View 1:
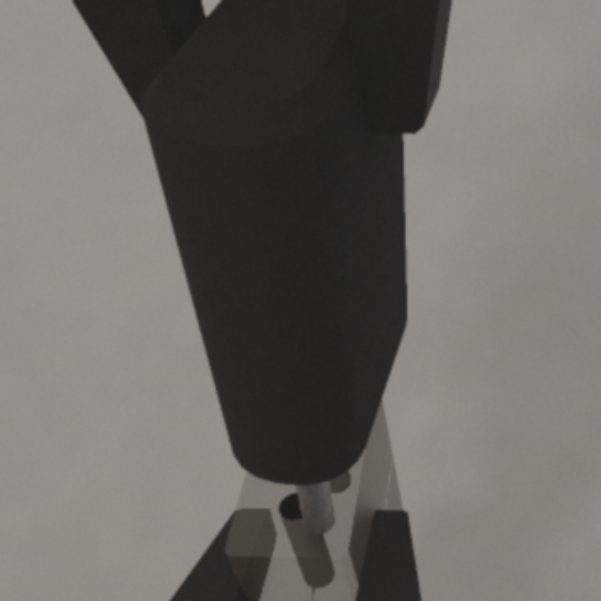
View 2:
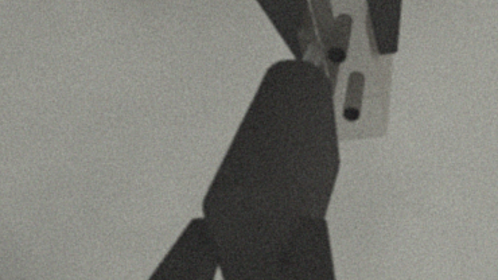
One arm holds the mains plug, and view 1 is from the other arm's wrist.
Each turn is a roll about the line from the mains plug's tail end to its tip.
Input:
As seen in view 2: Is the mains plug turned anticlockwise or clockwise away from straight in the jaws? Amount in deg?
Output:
0.0 degrees
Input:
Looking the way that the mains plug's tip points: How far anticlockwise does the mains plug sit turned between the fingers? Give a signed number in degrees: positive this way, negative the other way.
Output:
0.0
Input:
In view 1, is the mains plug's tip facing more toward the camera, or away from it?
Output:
away
